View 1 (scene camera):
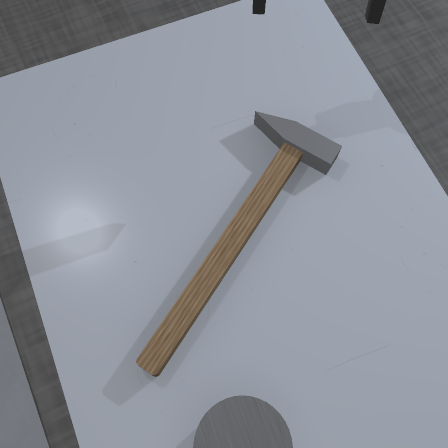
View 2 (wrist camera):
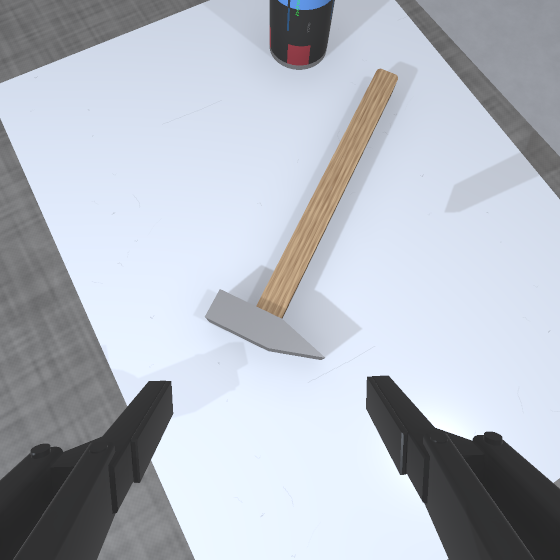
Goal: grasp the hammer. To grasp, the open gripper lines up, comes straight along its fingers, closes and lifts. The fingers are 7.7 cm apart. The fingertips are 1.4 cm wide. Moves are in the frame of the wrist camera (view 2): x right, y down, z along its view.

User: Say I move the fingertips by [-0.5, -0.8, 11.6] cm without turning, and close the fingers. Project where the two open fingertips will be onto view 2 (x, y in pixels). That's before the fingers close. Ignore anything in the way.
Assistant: [211, 335] and [321, 333]

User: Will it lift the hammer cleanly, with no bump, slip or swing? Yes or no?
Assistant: Yes

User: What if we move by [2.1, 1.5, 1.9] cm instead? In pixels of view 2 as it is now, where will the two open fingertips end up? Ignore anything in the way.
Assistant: [231, 417] and [403, 413]

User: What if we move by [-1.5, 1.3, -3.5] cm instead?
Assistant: [91, 473] and [342, 465]
